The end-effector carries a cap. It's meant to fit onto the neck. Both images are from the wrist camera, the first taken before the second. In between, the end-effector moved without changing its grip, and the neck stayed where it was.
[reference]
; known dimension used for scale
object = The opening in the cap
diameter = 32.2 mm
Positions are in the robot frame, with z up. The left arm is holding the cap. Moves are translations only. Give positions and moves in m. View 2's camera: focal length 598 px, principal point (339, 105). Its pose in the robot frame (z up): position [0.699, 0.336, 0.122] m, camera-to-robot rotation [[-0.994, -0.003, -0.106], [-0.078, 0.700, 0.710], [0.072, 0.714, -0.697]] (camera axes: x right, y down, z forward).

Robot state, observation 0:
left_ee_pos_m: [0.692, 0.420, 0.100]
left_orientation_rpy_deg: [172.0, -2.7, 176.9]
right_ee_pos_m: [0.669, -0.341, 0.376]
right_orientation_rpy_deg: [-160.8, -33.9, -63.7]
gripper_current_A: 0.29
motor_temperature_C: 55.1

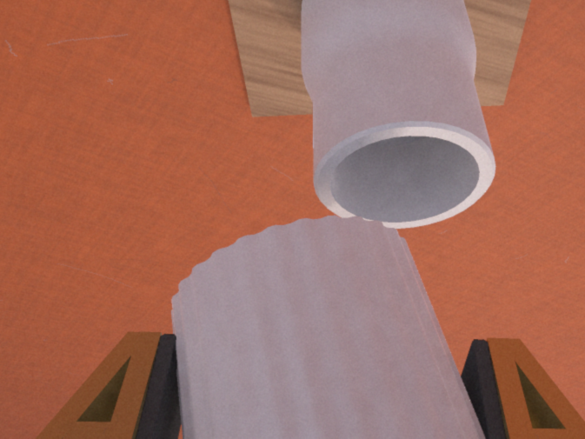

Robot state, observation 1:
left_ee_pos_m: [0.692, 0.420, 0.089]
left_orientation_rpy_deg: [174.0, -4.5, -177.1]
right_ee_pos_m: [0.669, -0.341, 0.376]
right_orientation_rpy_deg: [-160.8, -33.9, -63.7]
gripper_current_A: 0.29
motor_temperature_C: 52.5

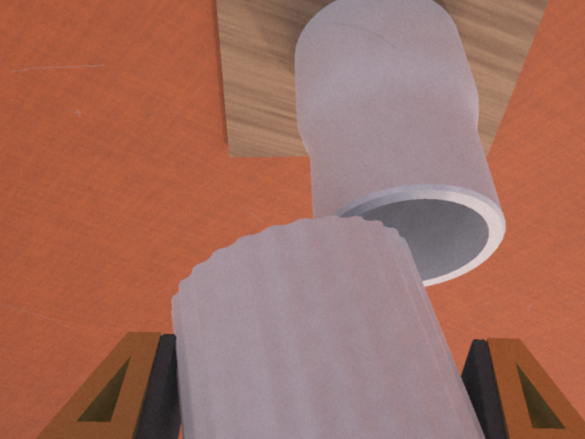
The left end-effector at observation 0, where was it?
[0.692, 0.420, 0.100]
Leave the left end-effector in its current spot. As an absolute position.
[0.692, 0.420, 0.089]
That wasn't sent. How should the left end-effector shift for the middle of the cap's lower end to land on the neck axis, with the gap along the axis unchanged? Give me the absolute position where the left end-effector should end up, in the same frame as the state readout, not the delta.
[0.674, 0.418, 0.089]
